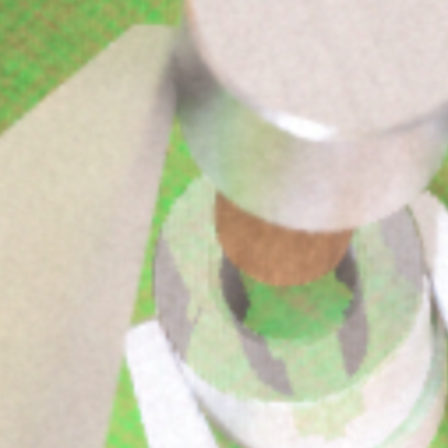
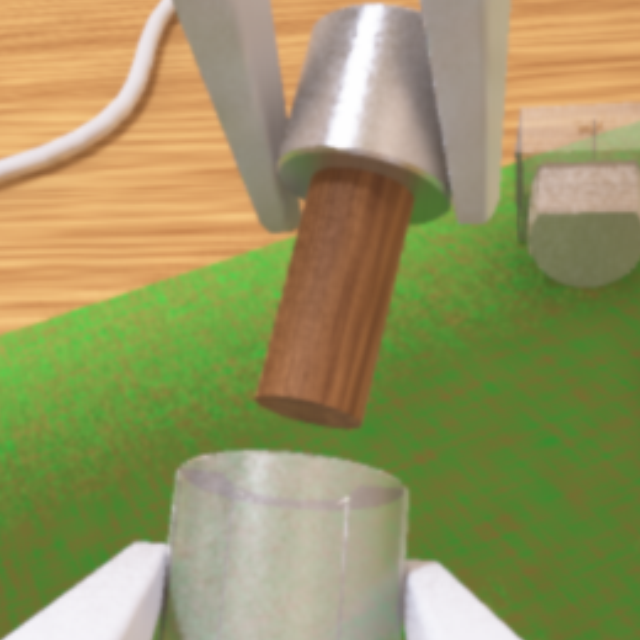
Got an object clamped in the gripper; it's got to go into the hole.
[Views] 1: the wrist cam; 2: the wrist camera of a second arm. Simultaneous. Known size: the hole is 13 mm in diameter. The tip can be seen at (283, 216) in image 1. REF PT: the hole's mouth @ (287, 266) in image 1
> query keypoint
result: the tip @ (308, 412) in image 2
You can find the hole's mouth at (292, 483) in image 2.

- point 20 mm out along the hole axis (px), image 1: (264, 185)
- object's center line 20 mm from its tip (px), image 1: (305, 134)
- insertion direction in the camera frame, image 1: [0.12, 0.55, 0.83]
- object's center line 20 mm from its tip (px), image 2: (347, 251)
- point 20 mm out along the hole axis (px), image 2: (306, 316)
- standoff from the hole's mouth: 8.7 mm
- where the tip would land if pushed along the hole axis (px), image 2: (301, 486)
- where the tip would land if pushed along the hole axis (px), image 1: (292, 250)
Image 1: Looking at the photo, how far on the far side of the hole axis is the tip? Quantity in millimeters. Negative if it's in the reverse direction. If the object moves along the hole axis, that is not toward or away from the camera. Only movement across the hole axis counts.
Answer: +1.4
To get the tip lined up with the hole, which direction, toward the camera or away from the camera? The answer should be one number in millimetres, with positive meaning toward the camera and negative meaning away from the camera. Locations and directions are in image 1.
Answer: +1.4
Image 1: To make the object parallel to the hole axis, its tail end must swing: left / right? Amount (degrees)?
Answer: 9.5° left
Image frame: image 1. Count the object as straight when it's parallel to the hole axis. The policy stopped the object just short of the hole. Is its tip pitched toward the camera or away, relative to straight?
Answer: Its tip is pitched away from the camera.
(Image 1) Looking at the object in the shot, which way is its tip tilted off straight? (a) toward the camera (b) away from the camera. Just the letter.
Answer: b
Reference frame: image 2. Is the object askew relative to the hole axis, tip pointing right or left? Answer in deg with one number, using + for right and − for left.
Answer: -8.7
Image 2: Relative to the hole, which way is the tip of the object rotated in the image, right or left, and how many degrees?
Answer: Left, 8.7 degrees
